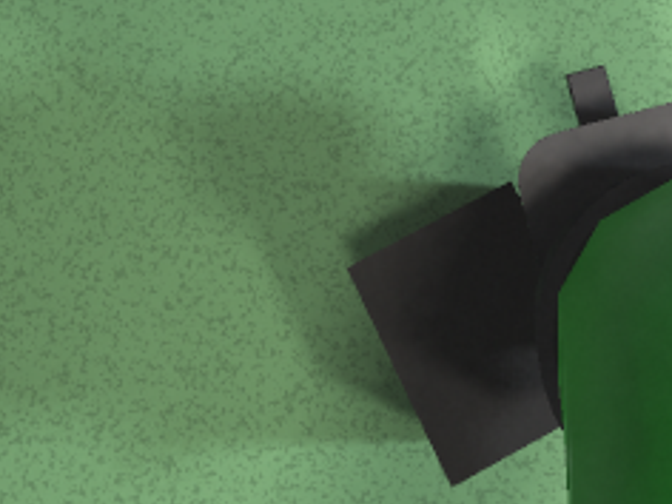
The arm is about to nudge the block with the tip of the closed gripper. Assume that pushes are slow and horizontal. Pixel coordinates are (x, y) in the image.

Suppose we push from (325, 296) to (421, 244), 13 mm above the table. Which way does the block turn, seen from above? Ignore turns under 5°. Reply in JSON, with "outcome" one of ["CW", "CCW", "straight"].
{"outcome": "CW"}
